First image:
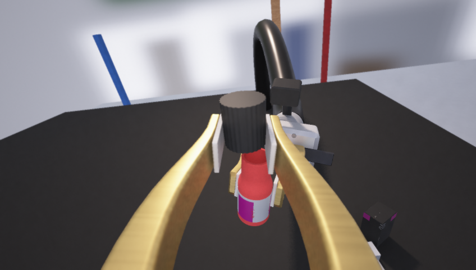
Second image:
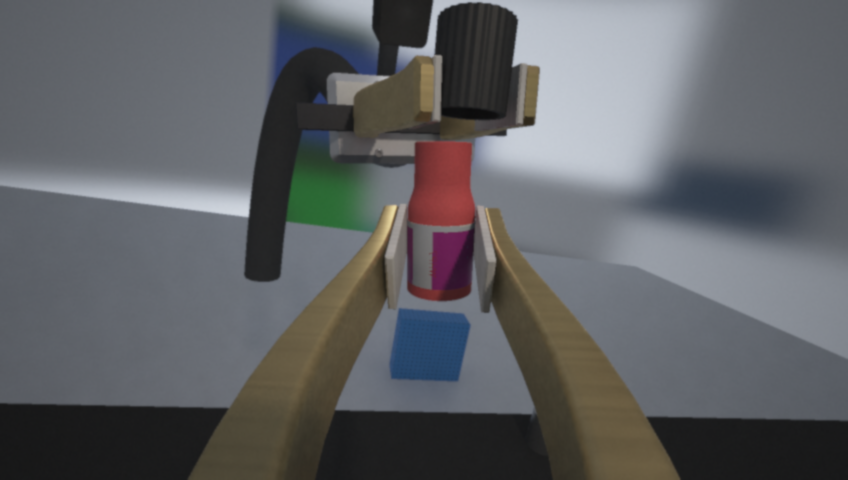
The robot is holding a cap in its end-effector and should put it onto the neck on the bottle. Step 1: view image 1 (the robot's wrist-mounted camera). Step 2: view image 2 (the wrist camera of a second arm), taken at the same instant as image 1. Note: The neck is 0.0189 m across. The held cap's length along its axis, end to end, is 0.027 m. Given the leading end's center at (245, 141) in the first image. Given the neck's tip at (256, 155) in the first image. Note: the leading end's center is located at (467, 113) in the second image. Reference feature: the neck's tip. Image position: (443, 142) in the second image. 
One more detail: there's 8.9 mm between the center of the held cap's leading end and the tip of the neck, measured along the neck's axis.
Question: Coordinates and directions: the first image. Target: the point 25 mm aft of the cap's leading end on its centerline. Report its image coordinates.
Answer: (242, 101)
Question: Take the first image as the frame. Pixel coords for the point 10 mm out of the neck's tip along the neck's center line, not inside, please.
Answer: (257, 141)
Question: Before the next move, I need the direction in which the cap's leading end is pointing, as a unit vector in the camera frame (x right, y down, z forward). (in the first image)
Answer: [0.08, 0.85, 0.52]
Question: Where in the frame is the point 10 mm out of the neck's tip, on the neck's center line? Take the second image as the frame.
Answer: (444, 109)
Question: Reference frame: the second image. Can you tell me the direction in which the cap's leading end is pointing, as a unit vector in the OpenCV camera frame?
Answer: [-0.09, 0.98, 0.19]
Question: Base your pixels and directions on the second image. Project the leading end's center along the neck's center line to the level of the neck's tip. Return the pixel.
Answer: (466, 142)
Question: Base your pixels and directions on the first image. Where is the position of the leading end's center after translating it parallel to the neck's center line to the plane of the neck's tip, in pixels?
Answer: (245, 153)
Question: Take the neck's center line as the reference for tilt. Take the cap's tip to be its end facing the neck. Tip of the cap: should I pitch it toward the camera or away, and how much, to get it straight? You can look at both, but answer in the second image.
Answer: Away, 3°
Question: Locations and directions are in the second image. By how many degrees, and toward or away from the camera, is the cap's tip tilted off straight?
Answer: 3 degrees, toward the camera.
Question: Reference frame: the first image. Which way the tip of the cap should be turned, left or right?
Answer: It should be turned to the left.
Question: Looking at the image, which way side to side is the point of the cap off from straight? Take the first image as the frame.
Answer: Right
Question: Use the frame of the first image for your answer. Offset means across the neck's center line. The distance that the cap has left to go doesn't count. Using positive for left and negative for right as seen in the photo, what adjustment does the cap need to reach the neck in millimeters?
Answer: -7.2 mm
